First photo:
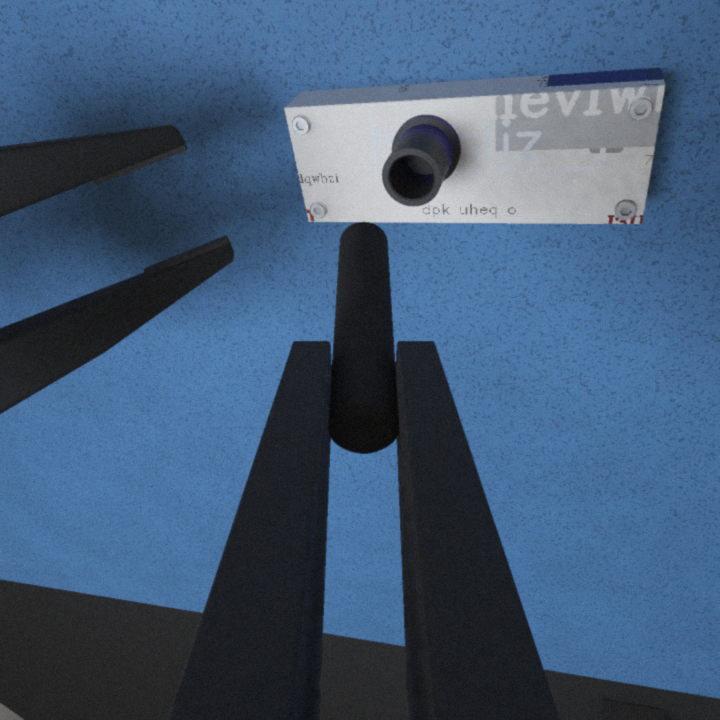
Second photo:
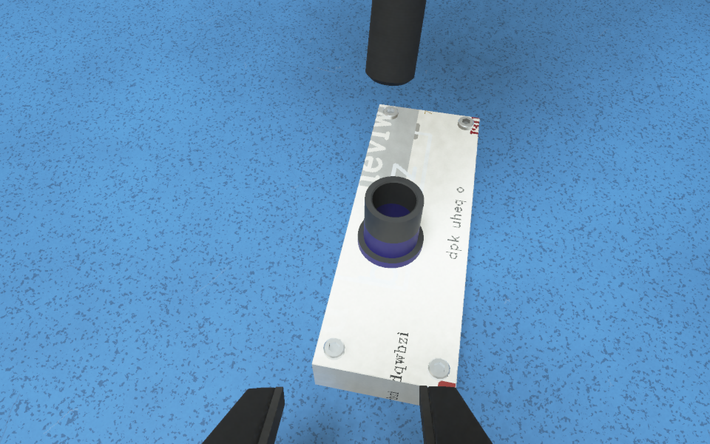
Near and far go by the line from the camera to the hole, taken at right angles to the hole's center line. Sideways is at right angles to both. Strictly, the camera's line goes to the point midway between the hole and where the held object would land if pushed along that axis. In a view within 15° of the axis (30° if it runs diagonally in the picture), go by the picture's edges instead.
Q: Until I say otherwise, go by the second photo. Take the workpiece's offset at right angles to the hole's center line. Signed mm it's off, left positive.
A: 4.1 mm
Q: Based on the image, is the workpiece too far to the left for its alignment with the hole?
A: Yes
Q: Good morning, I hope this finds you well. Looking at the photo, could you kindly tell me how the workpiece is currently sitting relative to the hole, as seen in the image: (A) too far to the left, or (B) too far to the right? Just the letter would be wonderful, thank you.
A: A
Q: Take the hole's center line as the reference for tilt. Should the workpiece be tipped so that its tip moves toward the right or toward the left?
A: Its tip should move toward the right.
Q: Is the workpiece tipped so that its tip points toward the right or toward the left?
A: Its tip points toward the left.
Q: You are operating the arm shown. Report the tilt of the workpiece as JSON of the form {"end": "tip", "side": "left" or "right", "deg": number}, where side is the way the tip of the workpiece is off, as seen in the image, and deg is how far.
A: {"end": "tip", "side": "left", "deg": 3}
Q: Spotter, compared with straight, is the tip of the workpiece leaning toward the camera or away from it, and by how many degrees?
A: Toward the camera, 16°
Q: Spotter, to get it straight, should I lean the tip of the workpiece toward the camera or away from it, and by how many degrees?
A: Away from the camera, 16°
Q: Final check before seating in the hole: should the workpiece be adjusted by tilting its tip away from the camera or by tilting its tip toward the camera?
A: It should be adjusted by tilting its tip 16° away from the camera.
